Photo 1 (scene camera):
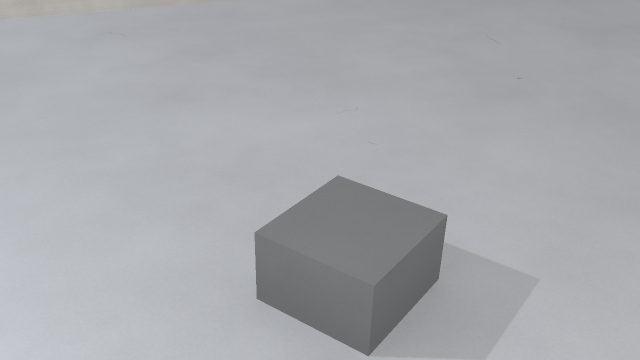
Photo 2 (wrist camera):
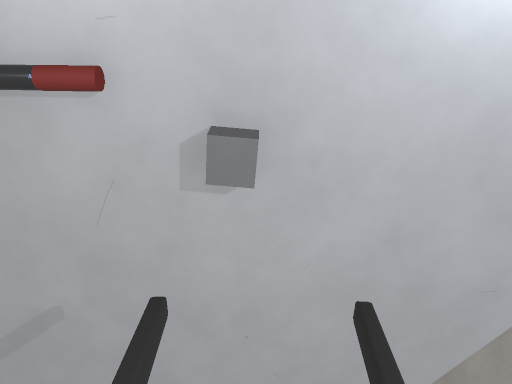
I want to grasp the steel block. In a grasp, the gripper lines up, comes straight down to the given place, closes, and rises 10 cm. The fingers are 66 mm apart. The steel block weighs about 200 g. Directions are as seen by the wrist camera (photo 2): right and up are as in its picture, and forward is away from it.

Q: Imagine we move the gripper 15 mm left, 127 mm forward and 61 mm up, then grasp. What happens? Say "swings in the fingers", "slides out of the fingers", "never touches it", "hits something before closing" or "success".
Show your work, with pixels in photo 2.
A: Open fingertips: (187, 162) and (284, 163)
Their height above the table: 17 mm
Way in: clear.
The fingers overlap it by 4 mm from their tips.
Width at the pads: 34 mm
Once gripped, the pads press on it head-on.
Weight: about 200 g
Center of mass: (232, 157), 2 mm horizontally from the middle of where it's gripped
The pads can hold that.
Answer: success
